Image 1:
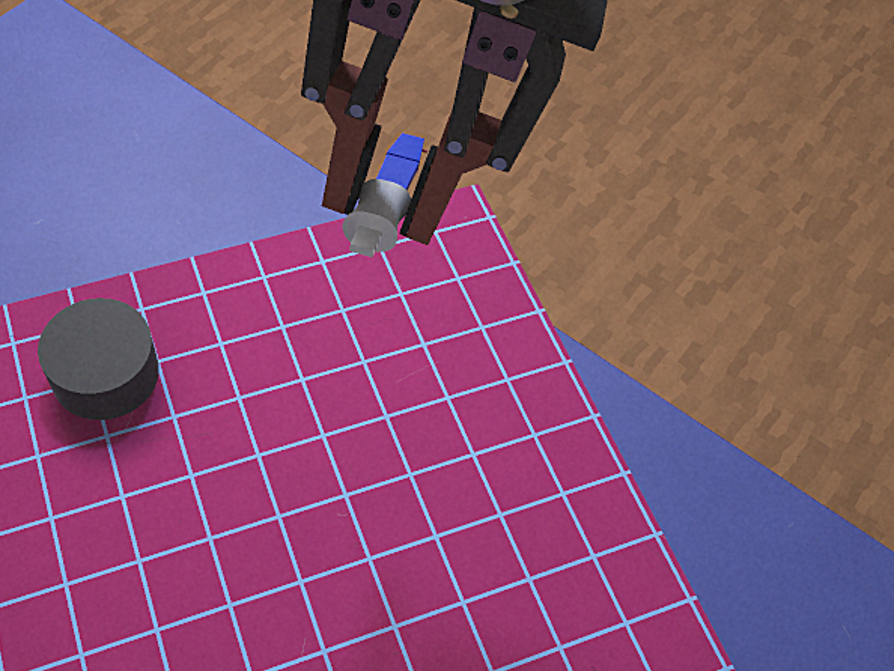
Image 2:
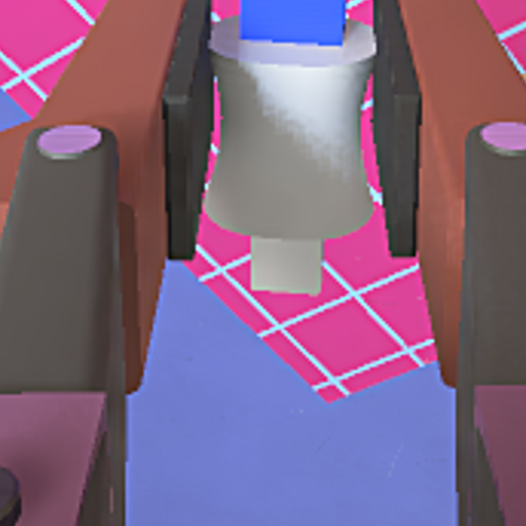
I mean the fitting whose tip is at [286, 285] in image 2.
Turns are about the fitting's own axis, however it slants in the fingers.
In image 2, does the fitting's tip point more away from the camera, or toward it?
Away
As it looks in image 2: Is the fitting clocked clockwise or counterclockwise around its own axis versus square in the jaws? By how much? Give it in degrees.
Clockwise, 7°
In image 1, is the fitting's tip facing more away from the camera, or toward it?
Toward
